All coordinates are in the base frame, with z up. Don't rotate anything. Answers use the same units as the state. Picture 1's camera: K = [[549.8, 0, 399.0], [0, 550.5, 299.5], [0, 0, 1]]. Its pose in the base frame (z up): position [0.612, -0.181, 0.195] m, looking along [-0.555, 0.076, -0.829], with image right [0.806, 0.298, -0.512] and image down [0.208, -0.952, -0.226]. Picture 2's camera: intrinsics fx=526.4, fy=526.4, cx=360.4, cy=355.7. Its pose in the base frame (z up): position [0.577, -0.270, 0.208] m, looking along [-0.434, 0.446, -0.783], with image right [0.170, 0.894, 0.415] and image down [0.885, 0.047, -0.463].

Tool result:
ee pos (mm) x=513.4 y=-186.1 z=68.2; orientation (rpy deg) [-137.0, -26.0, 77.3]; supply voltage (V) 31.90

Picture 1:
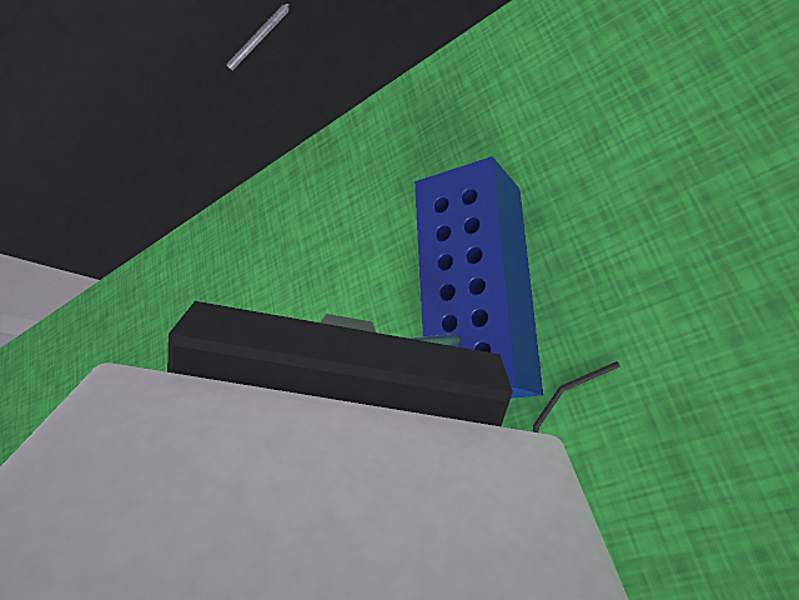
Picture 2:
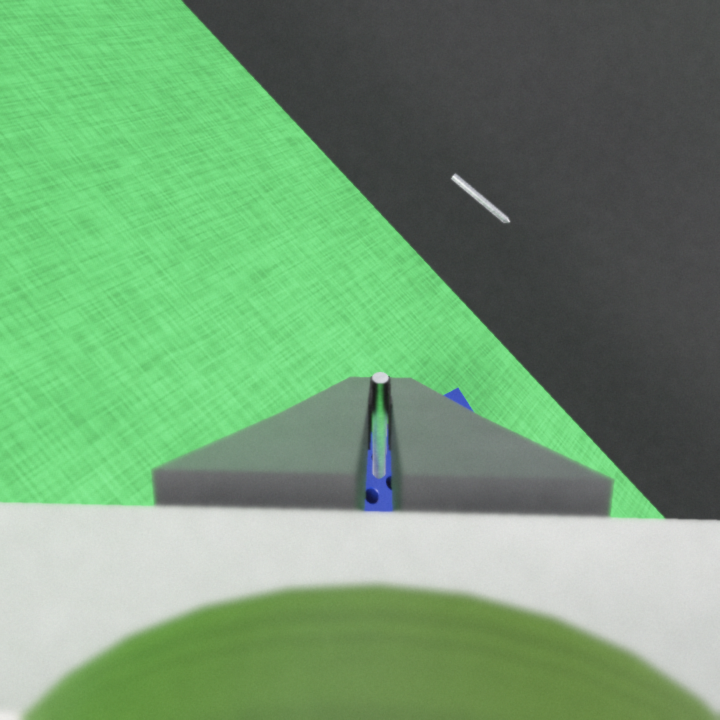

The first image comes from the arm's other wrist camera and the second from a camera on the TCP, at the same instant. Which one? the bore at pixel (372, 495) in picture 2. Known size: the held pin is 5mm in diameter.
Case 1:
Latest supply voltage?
31.90 V

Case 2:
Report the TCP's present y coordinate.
-186.1 mm
